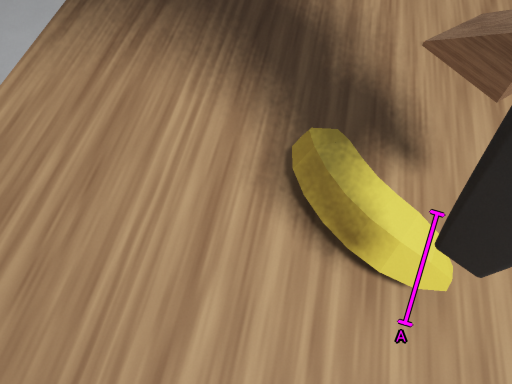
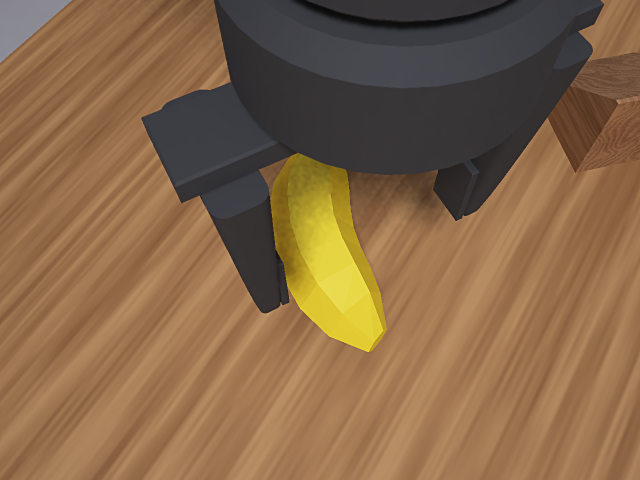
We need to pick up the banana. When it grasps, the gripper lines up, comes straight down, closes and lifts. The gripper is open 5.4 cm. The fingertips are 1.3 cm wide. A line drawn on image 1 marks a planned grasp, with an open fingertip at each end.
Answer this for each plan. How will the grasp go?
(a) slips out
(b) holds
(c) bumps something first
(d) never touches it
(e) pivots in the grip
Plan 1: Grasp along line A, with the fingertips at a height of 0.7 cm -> b
